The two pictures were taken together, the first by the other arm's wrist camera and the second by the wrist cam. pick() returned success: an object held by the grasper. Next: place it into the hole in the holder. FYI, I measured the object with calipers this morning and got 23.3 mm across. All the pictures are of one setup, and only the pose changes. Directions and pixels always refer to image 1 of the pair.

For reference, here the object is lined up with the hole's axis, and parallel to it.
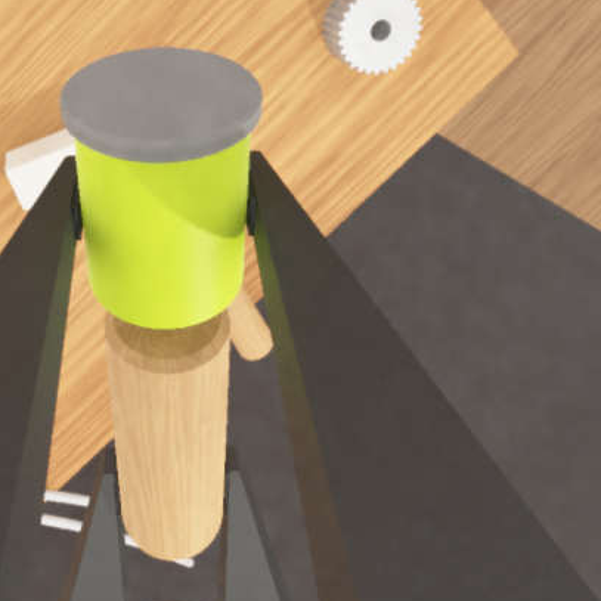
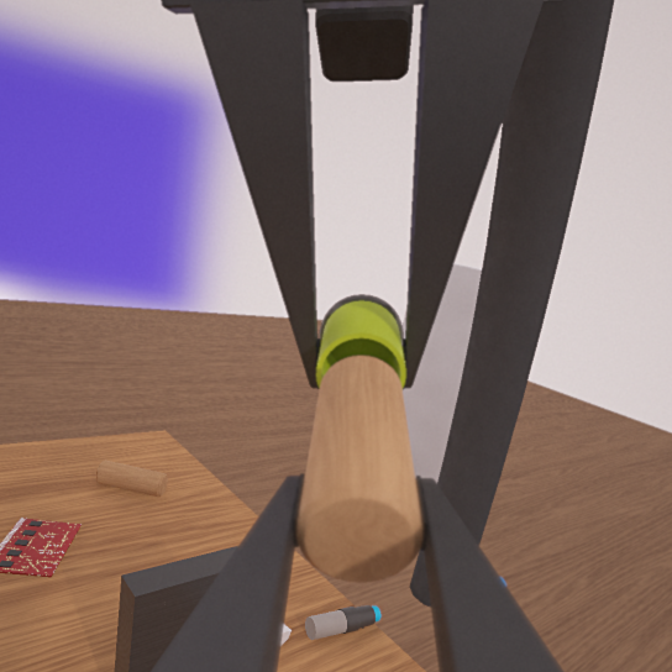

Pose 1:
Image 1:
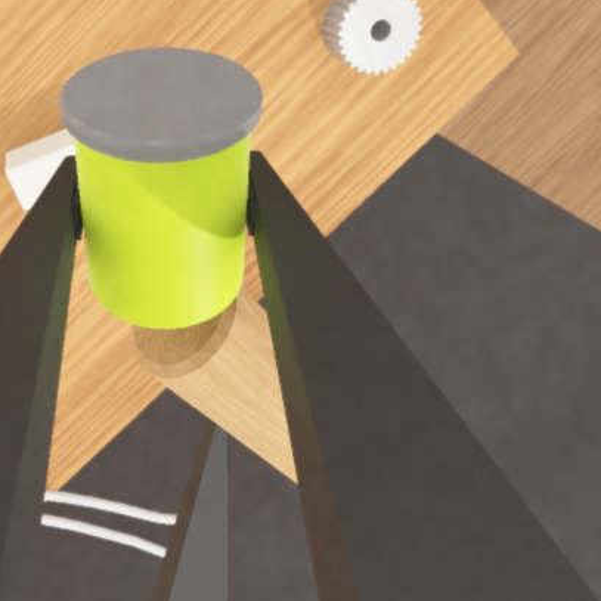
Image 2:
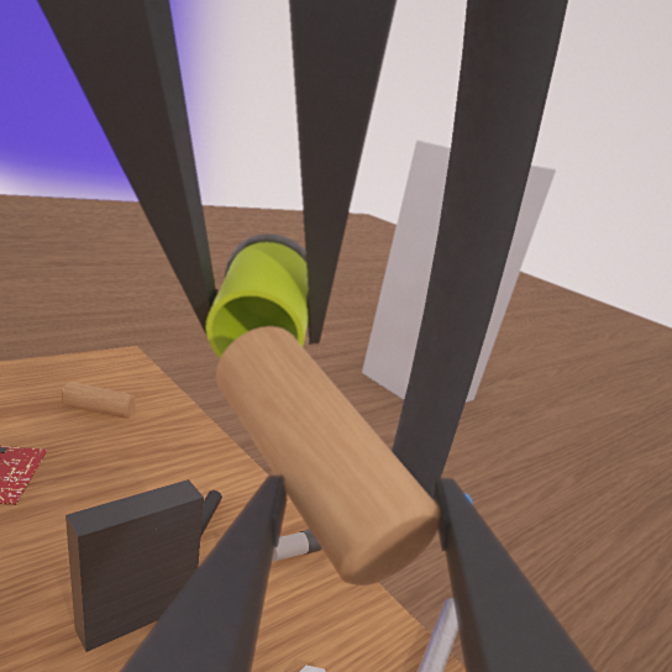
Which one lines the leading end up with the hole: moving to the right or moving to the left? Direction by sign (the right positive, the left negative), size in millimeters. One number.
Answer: -1.9

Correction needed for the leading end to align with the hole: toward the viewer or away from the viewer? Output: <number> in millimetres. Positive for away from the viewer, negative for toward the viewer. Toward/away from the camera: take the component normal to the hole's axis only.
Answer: -0.9

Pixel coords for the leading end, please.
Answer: (177, 311)

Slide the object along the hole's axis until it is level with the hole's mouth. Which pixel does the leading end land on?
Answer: (176, 264)

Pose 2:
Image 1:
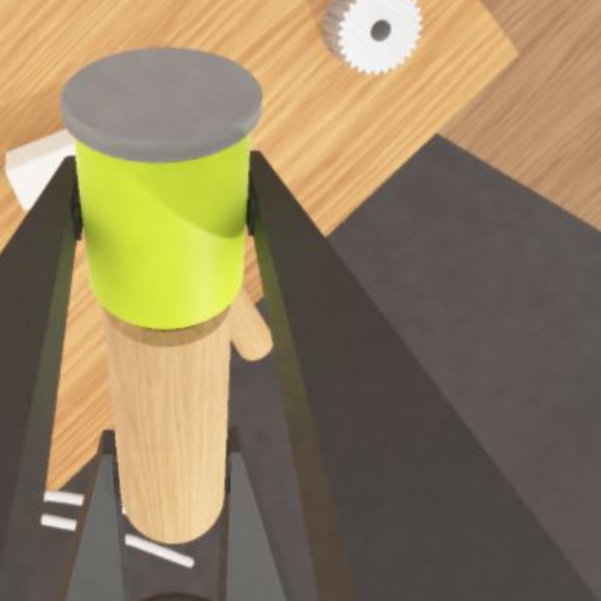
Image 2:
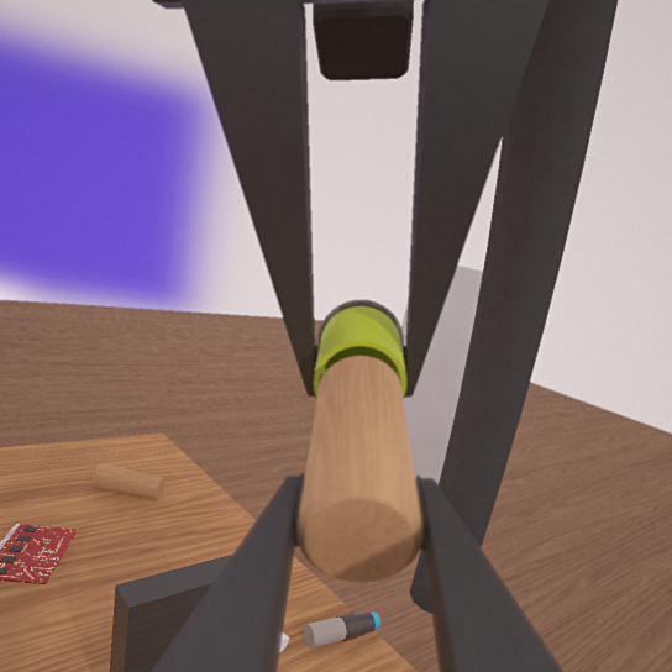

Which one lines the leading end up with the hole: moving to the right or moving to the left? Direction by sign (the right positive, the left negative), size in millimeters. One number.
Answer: -0.1

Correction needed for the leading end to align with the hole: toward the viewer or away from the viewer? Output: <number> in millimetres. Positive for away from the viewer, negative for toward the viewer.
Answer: -0.1

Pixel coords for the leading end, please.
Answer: (166, 287)

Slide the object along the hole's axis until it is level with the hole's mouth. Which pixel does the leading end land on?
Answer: (165, 267)
